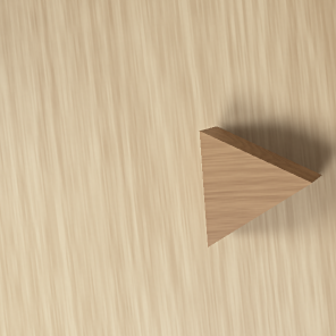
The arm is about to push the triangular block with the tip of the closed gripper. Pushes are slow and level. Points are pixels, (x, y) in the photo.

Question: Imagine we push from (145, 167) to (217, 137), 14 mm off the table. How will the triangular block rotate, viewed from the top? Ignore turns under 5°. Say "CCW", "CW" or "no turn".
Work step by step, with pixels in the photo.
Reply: In the photo, it goes mostly right.
The center of mass is at (247, 182). Projected to the push's height, it's at (243, 185).
The push's line passes above the center of mass.
Pushing right, above the center of mass, turns it clockwise.
Answer: CW
